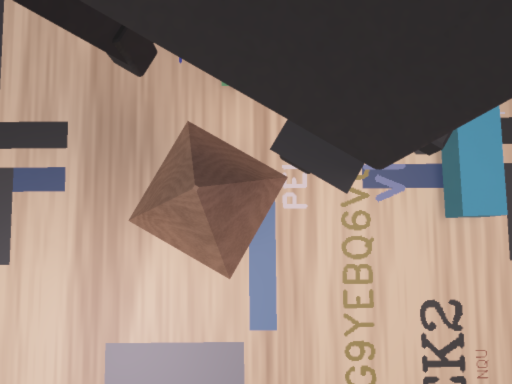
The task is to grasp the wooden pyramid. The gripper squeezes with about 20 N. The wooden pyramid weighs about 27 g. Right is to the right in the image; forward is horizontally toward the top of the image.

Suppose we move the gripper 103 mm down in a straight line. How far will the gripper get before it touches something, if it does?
About 77 mm
